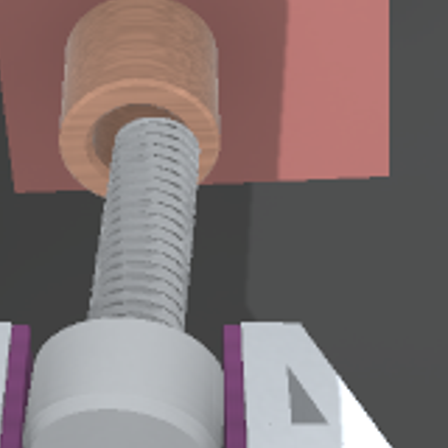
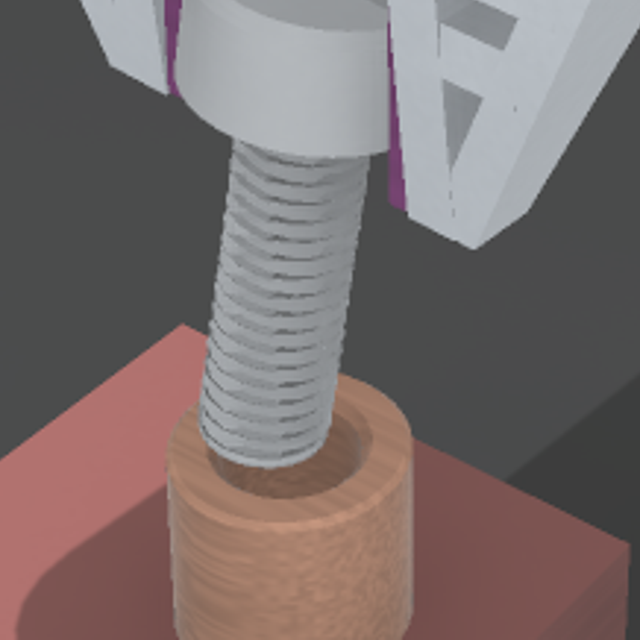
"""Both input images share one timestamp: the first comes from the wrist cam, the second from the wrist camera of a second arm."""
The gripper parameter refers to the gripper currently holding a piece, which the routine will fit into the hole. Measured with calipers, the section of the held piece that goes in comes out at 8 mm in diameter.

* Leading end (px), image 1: [157, 145]
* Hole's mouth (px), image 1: [139, 145]
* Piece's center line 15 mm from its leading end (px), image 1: [141, 280]
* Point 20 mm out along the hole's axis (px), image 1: [136, 312]
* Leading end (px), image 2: [263, 428]
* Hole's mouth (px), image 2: [289, 442]
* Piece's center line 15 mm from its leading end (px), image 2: [292, 222]
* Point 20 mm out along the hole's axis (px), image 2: [282, 168]
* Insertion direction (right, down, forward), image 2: [-0.05, 0.87, 0.48]
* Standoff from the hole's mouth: 1 mm
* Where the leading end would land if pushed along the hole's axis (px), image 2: [263, 436]
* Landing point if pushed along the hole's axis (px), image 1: [157, 140]
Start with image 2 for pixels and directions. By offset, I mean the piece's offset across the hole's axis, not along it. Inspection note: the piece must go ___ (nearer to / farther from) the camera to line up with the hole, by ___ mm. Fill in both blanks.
Nearer to, 1 mm
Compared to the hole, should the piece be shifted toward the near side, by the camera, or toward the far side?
Toward the near side, 1 mm.
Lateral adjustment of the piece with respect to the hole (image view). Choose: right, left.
Right
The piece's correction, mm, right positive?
2 mm
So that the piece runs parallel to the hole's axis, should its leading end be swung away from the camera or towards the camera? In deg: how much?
1° away
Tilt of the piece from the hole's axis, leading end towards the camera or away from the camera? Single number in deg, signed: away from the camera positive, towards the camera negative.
-1
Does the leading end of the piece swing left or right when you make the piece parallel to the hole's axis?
Right
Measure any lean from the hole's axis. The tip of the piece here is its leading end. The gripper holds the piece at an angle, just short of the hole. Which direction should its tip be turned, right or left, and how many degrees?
Right, 8 degrees
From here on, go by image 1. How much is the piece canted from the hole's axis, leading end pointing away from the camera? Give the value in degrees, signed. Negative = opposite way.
-6
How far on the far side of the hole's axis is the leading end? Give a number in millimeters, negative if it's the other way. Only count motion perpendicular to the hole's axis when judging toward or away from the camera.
-1
